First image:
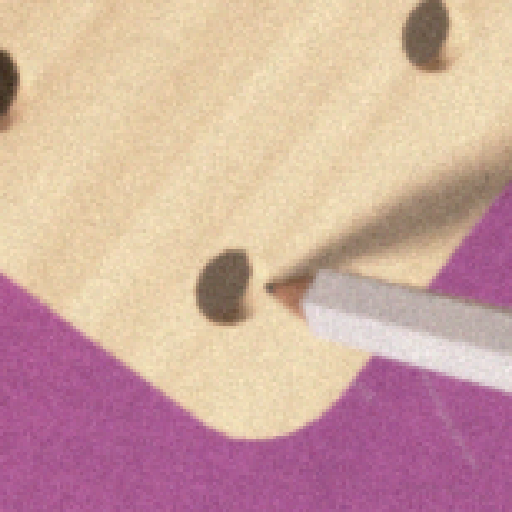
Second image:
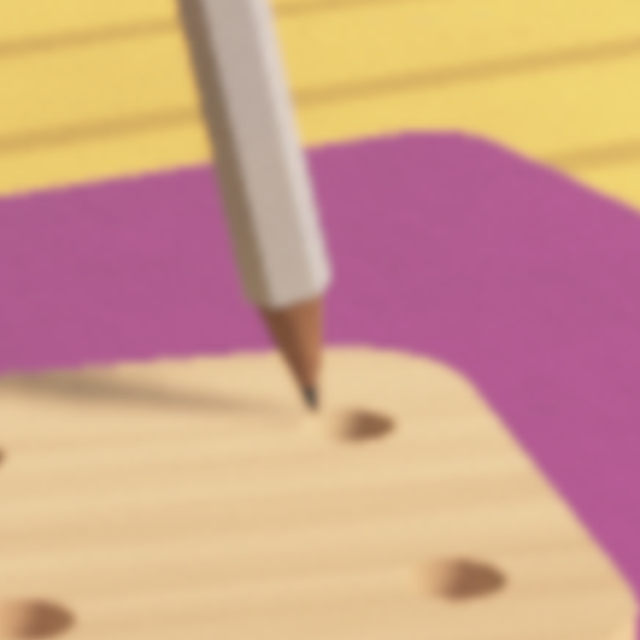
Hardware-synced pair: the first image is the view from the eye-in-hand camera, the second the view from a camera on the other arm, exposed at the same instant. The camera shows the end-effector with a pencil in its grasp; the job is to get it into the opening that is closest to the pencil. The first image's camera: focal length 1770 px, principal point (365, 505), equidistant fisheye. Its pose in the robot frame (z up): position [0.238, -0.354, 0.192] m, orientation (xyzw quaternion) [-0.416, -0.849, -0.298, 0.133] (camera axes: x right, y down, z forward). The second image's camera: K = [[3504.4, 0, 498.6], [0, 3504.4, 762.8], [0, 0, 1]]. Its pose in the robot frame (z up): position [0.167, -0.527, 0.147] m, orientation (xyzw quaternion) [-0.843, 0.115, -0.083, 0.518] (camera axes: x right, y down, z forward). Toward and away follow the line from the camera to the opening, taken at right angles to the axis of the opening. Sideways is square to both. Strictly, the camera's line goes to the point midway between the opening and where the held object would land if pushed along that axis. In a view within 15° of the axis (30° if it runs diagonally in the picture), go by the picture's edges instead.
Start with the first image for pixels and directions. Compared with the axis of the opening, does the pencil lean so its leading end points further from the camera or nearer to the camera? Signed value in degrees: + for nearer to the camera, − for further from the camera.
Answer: 3
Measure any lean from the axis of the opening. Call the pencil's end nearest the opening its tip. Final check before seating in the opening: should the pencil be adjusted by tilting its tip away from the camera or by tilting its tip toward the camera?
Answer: It should be adjusted by tilting its tip 3° away from the camera.
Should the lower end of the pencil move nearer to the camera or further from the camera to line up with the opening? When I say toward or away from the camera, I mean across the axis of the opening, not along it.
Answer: Nearer
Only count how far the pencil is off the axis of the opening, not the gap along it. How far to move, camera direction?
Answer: 2.9 mm toward the camera.
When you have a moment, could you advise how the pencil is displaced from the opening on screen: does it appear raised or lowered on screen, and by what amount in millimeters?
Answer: Raised, 1.9 mm
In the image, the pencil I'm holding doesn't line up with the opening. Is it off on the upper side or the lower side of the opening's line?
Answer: upper
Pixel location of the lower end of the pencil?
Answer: (266, 286)
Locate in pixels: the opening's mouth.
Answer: (232, 287)
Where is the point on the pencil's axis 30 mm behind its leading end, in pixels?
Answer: (467, 338)
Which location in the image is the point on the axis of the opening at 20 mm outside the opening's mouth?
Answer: (326, 354)
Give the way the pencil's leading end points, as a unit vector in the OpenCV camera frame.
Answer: [-0.61, -0.24, 0.76]
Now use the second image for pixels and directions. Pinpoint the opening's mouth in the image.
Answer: (348, 425)
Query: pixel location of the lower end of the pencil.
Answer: (315, 412)
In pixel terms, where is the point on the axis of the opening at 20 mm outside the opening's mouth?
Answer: (349, 187)
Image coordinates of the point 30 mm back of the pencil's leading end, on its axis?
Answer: (235, 61)
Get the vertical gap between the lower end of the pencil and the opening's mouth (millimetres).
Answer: 0.2 mm
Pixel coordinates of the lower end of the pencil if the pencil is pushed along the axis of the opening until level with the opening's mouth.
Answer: (315, 415)
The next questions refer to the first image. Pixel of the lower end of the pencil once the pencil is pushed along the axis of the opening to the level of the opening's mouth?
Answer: (265, 286)
